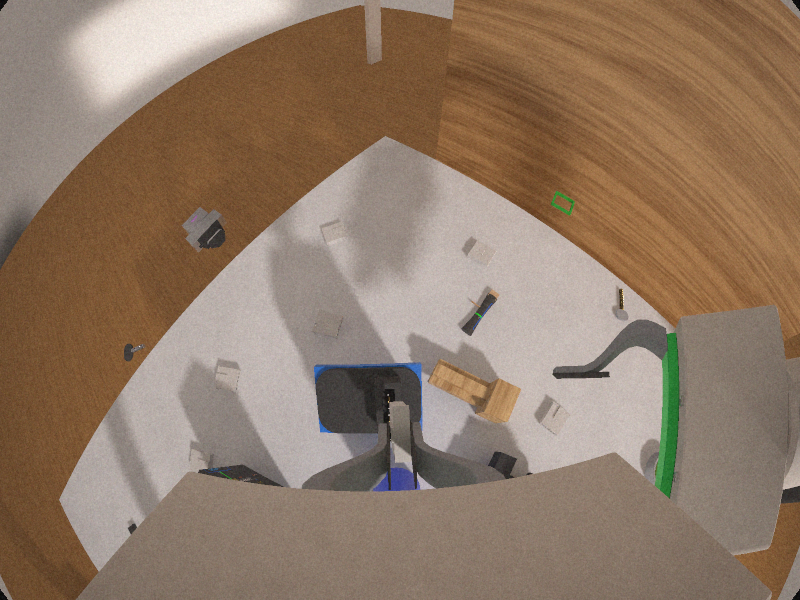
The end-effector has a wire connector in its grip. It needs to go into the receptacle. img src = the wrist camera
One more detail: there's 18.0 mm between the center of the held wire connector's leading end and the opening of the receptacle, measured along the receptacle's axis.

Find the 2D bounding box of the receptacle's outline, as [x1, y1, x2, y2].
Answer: [381, 388, 396, 429]
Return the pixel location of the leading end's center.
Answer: (396, 424)
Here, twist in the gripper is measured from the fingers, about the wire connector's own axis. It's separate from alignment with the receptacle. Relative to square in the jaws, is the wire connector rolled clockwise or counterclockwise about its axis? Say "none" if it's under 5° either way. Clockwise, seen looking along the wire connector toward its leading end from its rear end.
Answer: none
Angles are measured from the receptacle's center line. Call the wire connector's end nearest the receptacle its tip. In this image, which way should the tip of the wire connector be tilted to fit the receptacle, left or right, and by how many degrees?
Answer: Right, 4 degrees
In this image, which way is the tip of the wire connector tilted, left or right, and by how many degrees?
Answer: Left, 4 degrees
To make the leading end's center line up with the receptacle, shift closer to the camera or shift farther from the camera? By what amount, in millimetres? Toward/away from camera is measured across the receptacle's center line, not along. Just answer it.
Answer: Closer, 2 mm
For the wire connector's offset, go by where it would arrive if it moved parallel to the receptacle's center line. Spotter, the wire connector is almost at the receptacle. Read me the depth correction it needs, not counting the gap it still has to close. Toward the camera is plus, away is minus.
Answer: +2 mm
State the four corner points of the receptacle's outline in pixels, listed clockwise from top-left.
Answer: (381, 389), (394, 388), (396, 428), (383, 429)
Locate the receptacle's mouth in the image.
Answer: (388, 409)
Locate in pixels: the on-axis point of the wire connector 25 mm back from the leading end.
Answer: (401, 433)
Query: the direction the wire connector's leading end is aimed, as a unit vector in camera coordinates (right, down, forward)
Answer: [-0.09, 0.23, 0.97]
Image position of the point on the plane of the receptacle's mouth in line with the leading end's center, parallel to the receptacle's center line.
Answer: (396, 411)
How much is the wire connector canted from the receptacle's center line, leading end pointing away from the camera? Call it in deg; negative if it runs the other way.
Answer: 14
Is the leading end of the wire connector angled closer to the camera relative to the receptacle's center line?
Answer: No
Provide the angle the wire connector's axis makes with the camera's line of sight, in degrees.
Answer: 11°
